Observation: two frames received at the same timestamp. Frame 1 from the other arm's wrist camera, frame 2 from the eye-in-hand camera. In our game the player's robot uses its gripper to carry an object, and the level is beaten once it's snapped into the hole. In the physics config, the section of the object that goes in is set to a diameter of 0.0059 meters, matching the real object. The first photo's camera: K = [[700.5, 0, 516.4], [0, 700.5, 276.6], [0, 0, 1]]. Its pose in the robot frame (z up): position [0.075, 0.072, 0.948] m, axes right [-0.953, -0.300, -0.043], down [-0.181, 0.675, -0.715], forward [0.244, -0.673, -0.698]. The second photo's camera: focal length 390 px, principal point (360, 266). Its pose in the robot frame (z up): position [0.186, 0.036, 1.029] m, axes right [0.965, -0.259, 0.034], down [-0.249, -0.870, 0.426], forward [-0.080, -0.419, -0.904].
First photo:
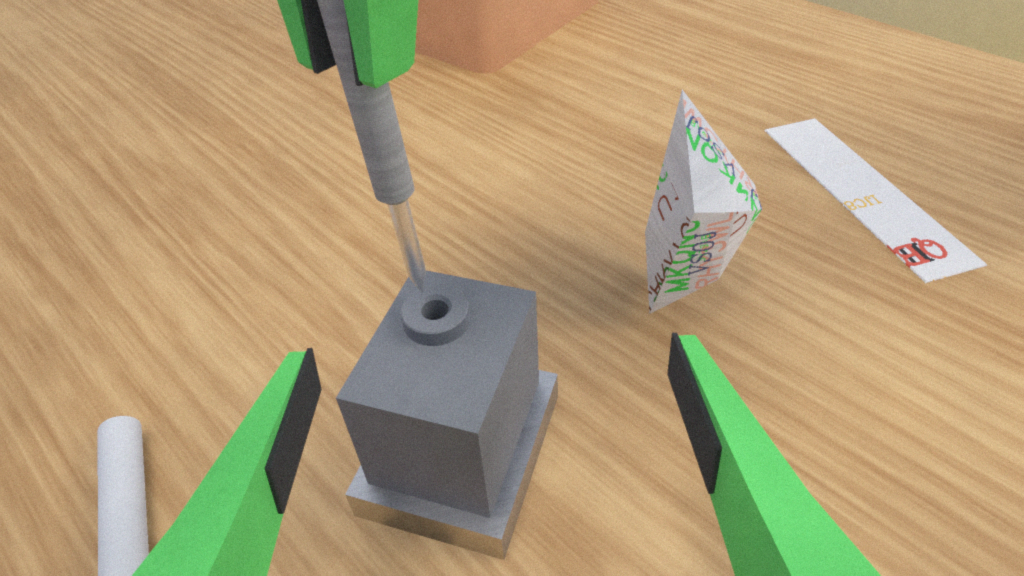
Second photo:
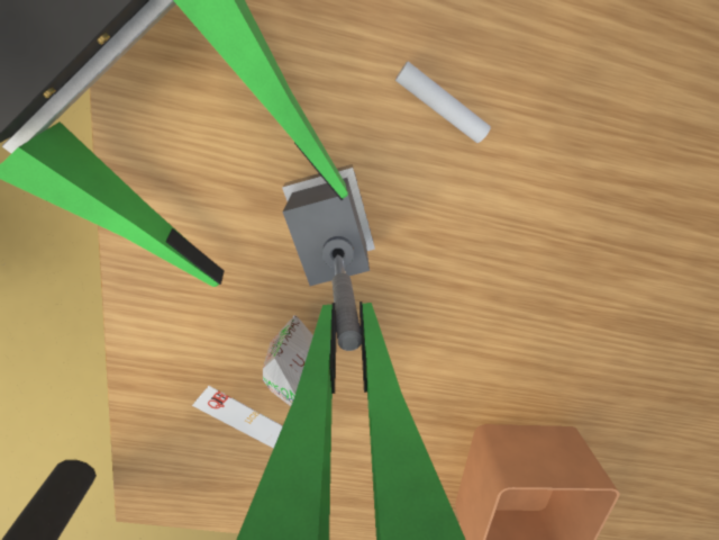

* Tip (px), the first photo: (421, 291)
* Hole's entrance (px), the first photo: (434, 307)
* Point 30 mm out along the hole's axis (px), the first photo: (421, 235)
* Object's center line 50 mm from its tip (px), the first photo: (383, 150)
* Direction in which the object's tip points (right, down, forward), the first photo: [0.11, 0.74, 0.67]
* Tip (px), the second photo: (337, 255)
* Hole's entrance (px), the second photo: (338, 254)
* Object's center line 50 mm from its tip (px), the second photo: (343, 292)
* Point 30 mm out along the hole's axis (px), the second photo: (337, 274)
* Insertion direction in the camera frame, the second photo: [-0.03, -0.43, 0.90]
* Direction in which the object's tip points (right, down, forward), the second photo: [-0.11, -0.42, 0.90]
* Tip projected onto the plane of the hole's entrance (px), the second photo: (338, 249)
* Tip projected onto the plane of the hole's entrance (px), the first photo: (426, 314)
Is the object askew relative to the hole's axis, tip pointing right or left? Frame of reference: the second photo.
Left
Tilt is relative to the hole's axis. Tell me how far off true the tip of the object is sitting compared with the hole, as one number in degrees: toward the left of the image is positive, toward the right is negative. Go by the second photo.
4°
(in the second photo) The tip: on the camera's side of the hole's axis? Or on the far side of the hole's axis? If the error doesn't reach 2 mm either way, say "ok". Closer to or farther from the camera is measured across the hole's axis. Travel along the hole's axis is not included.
Camera's side
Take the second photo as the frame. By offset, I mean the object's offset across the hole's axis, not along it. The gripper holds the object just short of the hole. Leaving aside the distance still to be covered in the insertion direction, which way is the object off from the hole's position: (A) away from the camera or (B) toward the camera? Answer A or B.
B
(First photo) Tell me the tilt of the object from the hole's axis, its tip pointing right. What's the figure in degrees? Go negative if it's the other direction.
3
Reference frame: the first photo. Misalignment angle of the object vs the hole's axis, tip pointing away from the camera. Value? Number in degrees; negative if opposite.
-3
